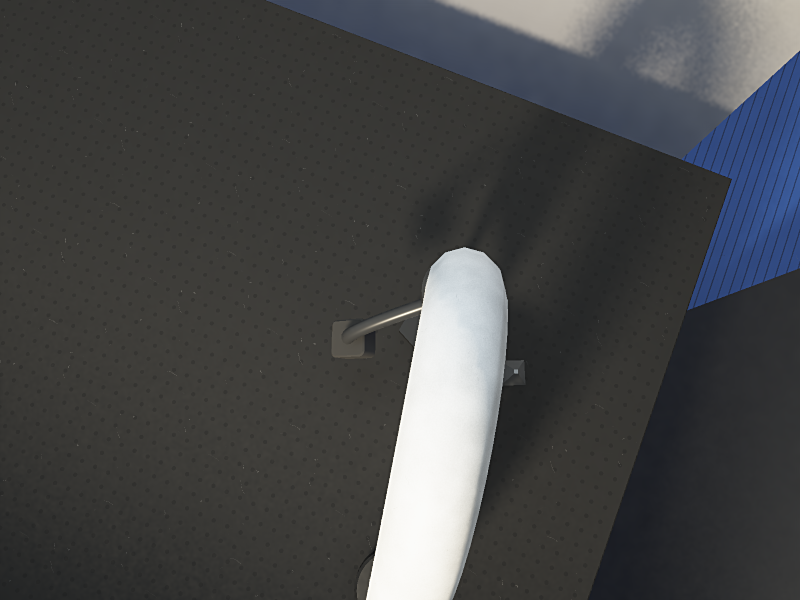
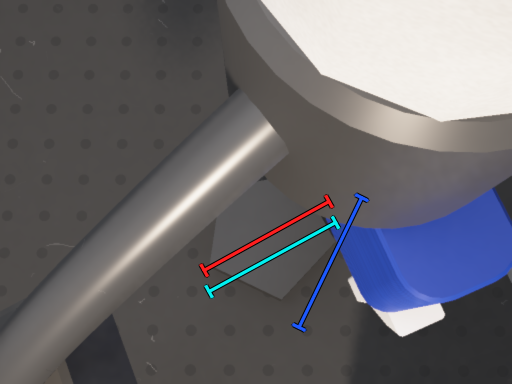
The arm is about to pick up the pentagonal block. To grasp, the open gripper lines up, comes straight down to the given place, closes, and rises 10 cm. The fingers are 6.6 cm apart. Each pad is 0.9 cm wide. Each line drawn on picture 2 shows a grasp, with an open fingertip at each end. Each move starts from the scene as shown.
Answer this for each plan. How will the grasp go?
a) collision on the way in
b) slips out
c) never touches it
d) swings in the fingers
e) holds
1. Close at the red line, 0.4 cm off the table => e
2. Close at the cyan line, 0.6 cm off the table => e
